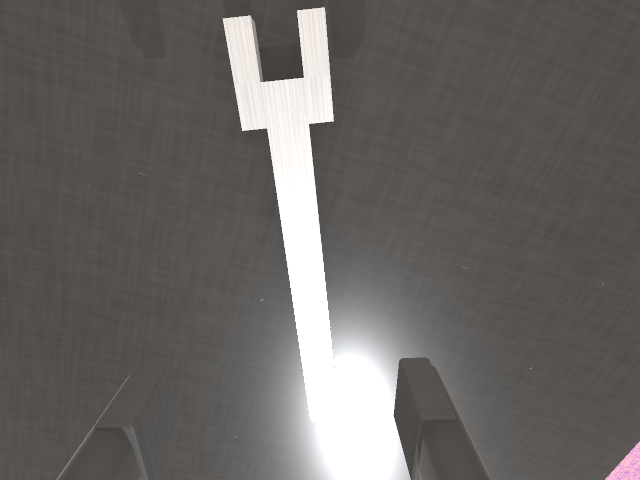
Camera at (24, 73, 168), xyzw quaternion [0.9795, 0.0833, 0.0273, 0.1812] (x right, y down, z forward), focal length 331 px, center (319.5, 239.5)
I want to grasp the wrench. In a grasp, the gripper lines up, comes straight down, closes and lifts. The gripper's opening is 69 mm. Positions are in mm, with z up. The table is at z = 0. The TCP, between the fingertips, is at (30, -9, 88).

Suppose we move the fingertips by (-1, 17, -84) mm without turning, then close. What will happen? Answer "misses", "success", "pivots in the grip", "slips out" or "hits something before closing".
success

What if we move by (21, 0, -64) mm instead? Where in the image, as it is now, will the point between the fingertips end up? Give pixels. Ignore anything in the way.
(337, 294)

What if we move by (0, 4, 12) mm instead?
(285, 413)
